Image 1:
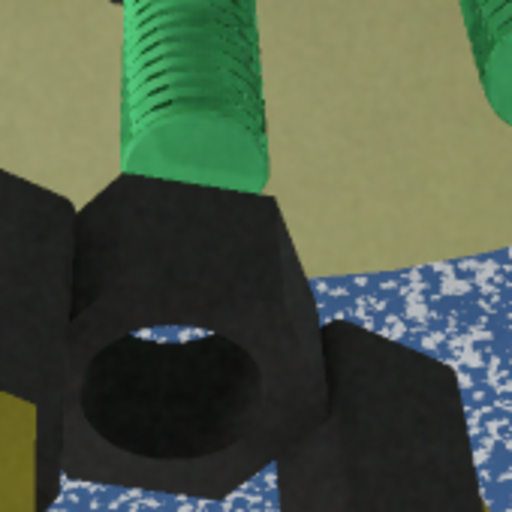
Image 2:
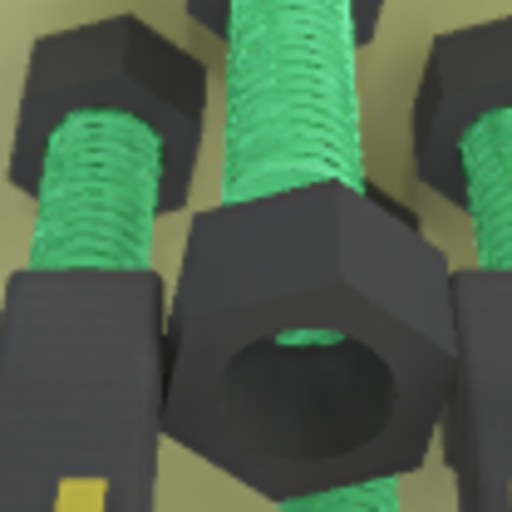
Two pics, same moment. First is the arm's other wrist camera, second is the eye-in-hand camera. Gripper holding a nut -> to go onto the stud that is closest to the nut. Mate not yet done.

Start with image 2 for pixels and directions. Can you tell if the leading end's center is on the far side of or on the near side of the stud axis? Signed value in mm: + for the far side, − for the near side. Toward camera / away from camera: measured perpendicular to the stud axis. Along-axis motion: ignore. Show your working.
Image 2: leading end at (304, 284), stud at (292, 220)
Image 1: leading end at (171, 278), stud at (194, 173)
Let g be the gap along the axis, d the offset away from image 2's camera, and s the offset to the right in image 2
s ≈ 0.8 mm
In image 2 it looks 3.8 mm out along the axis: 0.69 g + 0.72 d = 3.8
In image 1 it looks 6.1 mm out along the axis: 0.68 g - 0.63 d - 0.38 s = 6.1
Solving: g = 7.6 mm, d = -2.0 mm
Answer: -2.0
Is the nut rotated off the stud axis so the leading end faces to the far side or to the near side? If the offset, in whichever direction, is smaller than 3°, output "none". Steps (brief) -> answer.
Leading end at (304, 284)
10 mm back along its center line: (307, 417)
If it were straight, that would be at (307, 417)
The difference has a component of 0.0 px to the far side
At about 12.38 px/mm, that's 0.0 / 12.38 = 0.0 mm
Its rear end leans asin(0.0 / 10) = 0° that way
Answer: none
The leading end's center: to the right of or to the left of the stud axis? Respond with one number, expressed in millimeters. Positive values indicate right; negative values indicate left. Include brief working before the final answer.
Leading end at (304, 284), stud at (292, 220)
Gap along the axis ≈ 7.6 mm
Pushed straight on, it lands at (303, 197)
Its miss has a component of 11.2 px right
Scale that way ≈ 14.76 px/mm
Offset = 11.2 / 14.76 = 0.8 mm
Answer: 0.8
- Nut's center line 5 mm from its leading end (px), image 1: (172, 344)
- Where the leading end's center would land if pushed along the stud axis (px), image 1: (169, 189)
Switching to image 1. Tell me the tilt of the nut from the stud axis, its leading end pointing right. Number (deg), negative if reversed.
0
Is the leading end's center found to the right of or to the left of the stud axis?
Left
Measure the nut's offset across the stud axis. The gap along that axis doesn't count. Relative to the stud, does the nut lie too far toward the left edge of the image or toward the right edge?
It lies too far toward the left edge.
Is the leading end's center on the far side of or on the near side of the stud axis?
Far side
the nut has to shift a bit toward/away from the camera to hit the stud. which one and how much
toward, 1.3 mm
